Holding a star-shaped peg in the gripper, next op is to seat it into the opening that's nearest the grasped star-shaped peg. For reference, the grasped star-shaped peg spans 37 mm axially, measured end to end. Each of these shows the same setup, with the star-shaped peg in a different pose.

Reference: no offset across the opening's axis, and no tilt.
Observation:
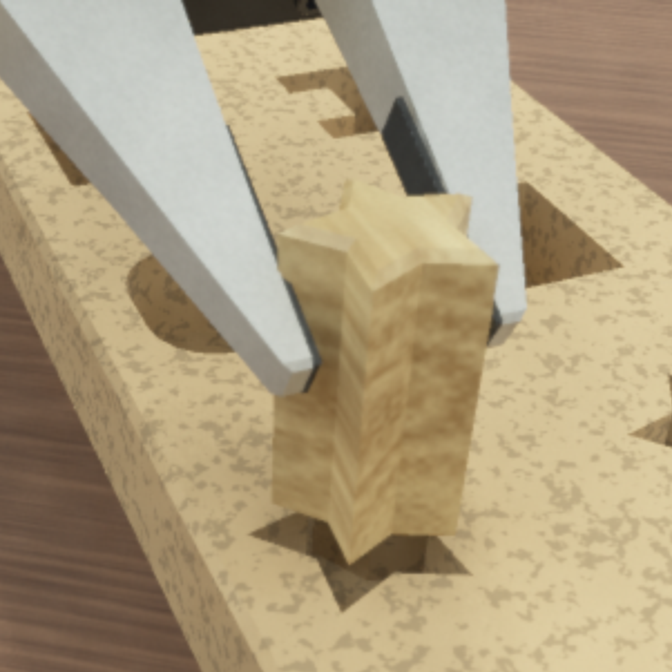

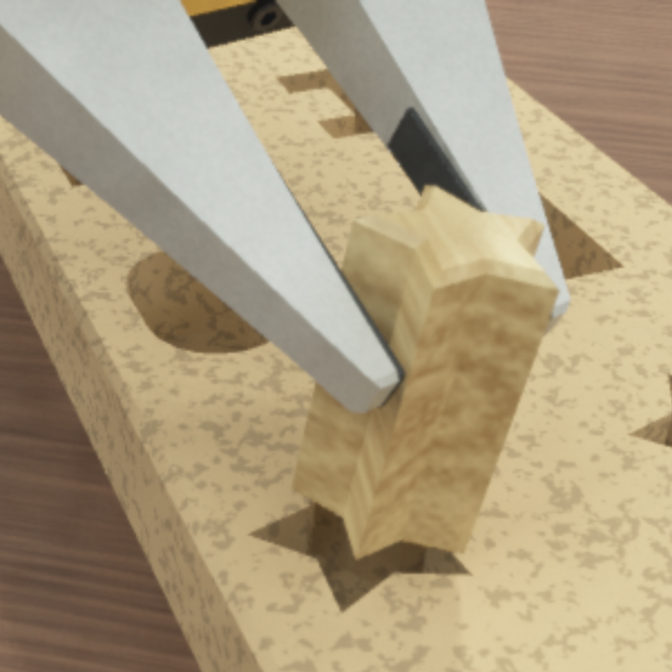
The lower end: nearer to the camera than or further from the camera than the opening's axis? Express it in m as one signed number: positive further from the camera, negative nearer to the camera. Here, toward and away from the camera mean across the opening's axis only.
0.0012
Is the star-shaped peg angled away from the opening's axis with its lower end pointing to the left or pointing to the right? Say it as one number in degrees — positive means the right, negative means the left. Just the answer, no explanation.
-8

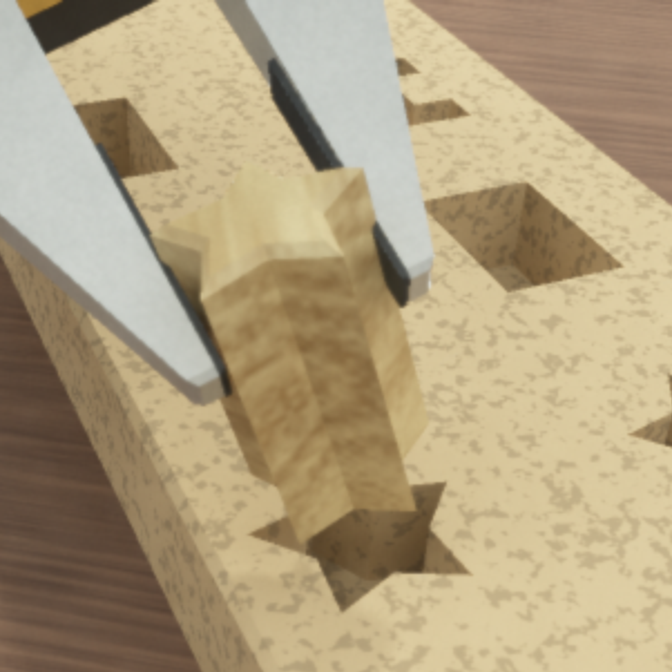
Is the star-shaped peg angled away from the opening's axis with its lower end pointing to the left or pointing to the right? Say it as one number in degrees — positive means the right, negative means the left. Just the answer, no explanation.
16

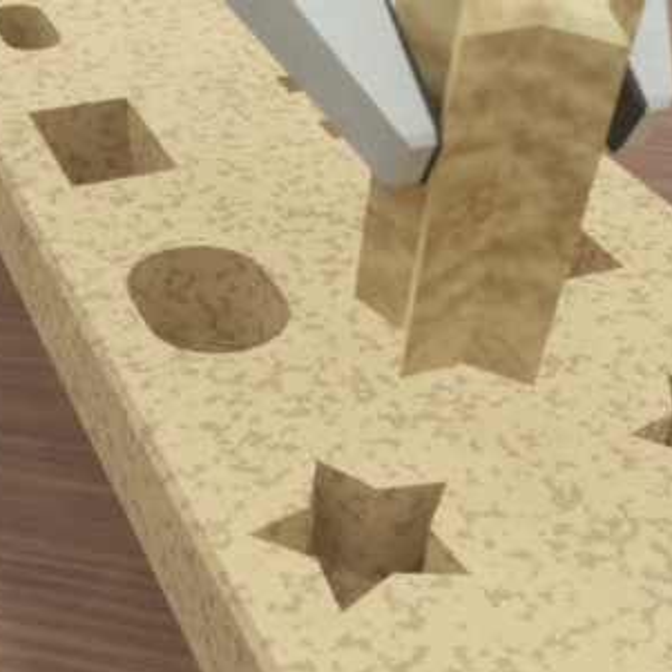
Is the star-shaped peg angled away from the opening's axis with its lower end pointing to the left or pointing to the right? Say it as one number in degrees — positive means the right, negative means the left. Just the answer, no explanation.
-3

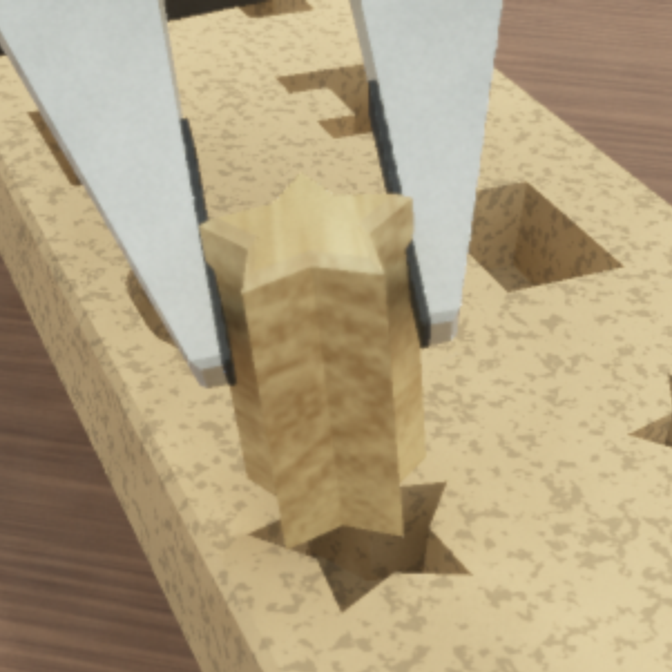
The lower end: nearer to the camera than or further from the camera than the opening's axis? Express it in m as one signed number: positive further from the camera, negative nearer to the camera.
0.0015
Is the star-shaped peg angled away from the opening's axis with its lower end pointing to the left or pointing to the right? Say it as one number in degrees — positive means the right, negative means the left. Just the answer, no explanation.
8

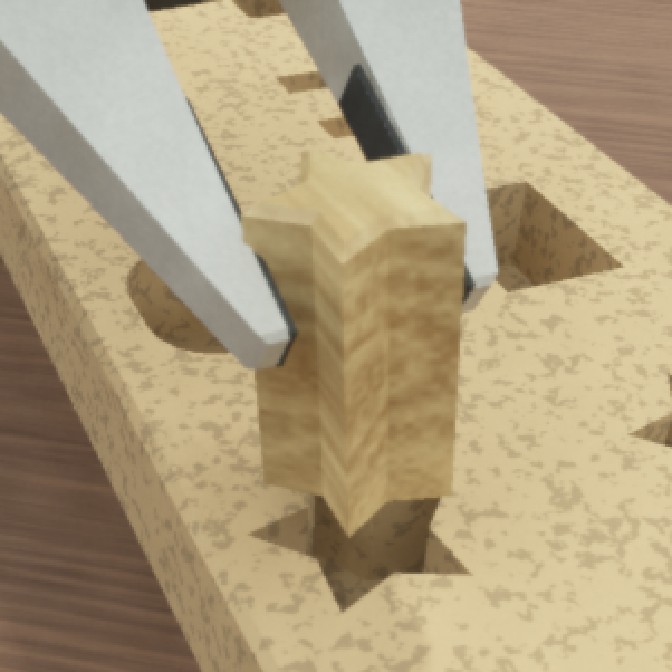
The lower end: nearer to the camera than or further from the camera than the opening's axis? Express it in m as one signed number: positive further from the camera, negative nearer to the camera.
0.0017
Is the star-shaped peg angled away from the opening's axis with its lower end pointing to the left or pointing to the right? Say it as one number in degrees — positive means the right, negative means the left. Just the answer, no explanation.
4

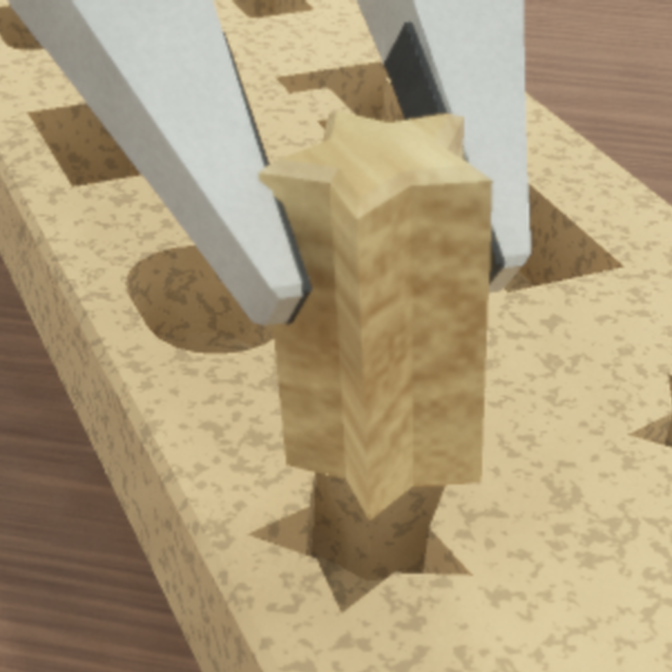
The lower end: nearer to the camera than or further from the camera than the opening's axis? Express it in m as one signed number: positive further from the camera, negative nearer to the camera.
-0.0017
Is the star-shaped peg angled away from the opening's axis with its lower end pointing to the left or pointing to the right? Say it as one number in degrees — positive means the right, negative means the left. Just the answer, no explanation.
6

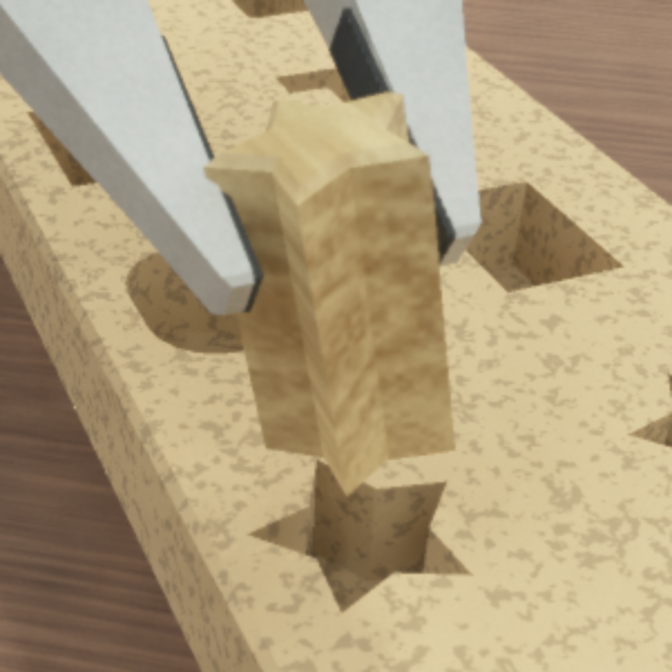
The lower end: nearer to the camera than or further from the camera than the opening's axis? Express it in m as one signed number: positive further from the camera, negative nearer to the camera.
0.0019
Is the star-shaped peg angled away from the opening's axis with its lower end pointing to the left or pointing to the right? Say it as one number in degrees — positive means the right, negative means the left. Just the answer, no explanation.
11
